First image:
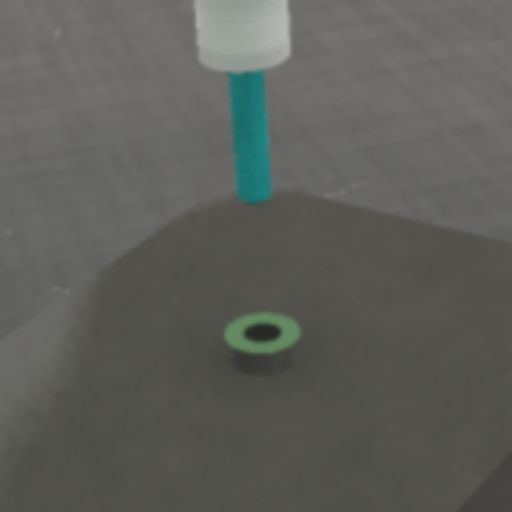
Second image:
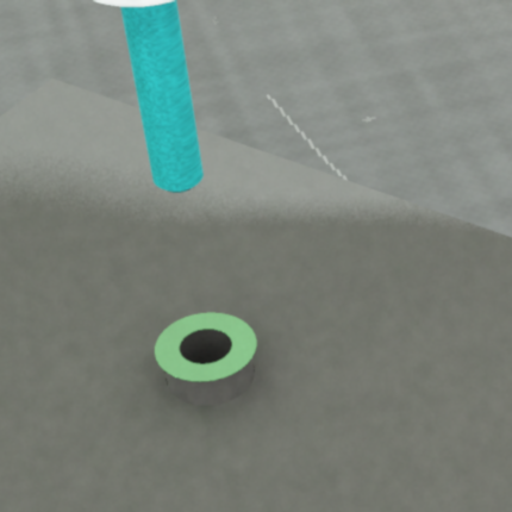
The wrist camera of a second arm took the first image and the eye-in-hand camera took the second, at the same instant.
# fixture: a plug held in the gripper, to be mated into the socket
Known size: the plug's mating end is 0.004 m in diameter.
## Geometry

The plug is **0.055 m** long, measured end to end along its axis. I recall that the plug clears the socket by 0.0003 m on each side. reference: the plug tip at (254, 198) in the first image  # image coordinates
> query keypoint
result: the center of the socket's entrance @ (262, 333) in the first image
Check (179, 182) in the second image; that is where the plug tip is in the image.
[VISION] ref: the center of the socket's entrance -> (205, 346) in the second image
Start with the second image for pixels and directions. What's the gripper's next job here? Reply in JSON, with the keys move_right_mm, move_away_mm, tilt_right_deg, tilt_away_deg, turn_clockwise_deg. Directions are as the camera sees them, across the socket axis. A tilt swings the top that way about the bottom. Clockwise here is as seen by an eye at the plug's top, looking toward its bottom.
{"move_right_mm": -0.1, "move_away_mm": 0.2, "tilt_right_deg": 0, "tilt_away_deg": 0, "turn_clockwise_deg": 0}
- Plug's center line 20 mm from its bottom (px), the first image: (243, 37)
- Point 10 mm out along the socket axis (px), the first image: (257, 259)
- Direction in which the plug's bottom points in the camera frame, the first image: [0.11, 0.91, 0.41]
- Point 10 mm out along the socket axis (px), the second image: (190, 258)
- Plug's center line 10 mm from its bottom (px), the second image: (160, 71)
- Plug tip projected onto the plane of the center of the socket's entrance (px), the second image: (207, 348)
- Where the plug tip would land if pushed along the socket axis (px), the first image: (264, 332)
